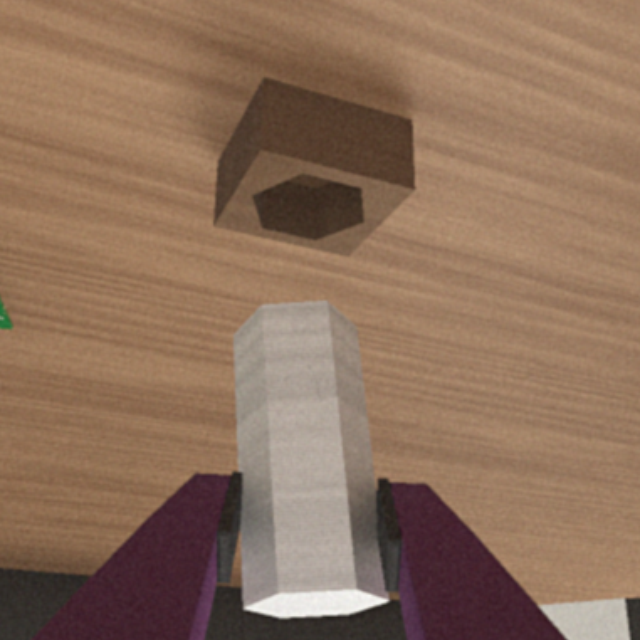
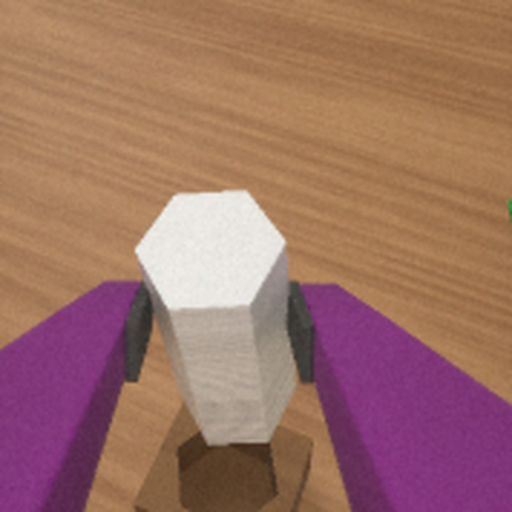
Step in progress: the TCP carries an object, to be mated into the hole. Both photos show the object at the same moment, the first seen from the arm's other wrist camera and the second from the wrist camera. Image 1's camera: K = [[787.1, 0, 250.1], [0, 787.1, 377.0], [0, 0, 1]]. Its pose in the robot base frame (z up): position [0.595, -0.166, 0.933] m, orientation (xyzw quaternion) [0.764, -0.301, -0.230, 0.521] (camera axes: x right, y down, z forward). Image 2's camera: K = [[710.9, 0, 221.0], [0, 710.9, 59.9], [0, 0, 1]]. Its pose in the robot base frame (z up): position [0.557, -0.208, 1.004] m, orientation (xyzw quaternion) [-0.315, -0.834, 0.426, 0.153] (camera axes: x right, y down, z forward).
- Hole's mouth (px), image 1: [309, 209]
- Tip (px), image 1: [294, 330]
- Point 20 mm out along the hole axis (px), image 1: [308, 309]
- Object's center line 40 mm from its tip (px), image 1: [312, 556]
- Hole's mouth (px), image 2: [226, 470]
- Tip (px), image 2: [237, 389]
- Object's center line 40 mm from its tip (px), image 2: [215, 273]
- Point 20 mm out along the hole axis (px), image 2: [225, 419]
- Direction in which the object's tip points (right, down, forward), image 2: [0.10, 0.74, 0.66]
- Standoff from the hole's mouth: 22.0 mm
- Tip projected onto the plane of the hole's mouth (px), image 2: [237, 446]
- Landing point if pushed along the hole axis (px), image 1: [297, 222]

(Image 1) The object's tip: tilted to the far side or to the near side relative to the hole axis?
Far side

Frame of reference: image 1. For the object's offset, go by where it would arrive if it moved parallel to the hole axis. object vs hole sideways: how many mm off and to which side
2.2 mm, left

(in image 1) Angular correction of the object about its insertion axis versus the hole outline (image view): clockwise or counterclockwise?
clockwise

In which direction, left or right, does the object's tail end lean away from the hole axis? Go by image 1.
Right

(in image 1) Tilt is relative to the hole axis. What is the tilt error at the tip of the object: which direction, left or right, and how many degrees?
Left, 4.9°

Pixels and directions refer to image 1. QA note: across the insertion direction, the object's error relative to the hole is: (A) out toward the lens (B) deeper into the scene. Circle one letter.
B

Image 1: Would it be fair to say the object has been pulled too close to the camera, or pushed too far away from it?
pushed

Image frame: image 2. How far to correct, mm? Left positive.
2.2 mm
